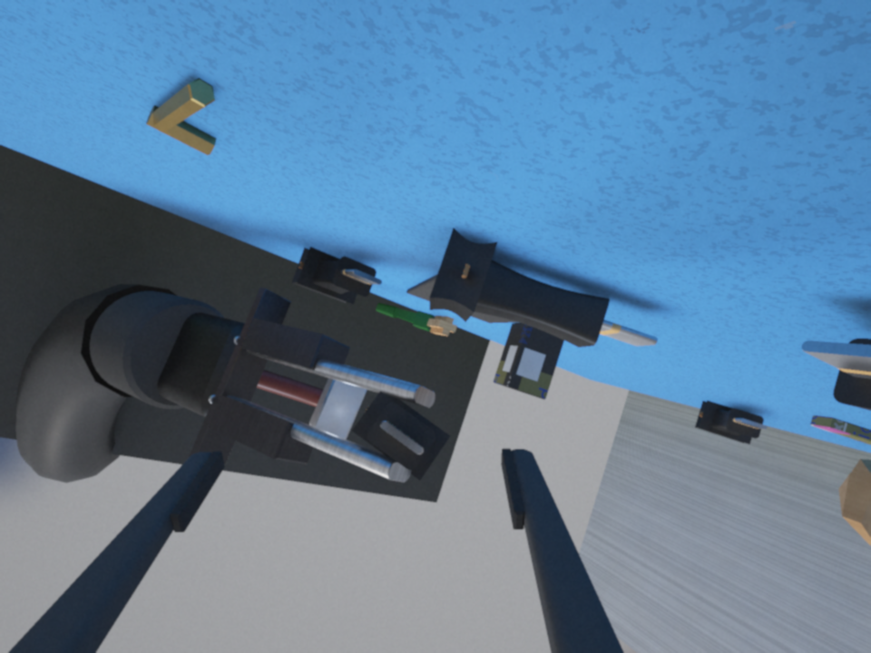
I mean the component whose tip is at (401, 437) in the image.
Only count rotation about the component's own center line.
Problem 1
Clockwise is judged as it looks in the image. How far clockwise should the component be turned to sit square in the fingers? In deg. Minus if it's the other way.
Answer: -17
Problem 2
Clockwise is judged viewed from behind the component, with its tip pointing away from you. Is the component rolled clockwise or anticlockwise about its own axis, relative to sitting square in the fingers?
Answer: Anticlockwise
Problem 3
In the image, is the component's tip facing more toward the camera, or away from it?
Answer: Toward
